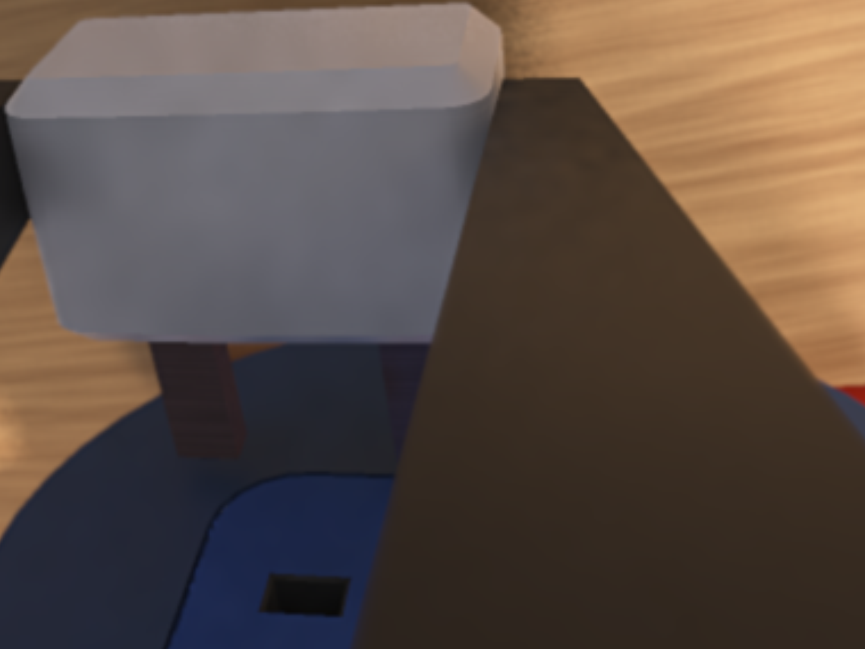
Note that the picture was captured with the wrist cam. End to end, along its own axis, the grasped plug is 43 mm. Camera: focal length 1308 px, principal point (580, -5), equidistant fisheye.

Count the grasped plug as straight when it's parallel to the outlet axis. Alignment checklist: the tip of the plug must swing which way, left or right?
left

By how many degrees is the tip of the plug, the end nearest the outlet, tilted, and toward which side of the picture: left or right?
2° to the right

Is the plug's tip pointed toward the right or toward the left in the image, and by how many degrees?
Toward the right, 2°

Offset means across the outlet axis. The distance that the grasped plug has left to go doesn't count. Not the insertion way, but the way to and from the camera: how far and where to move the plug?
20 mm closer to the camera

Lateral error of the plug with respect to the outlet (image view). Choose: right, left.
Left

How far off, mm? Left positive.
8 mm

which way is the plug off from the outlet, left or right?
left
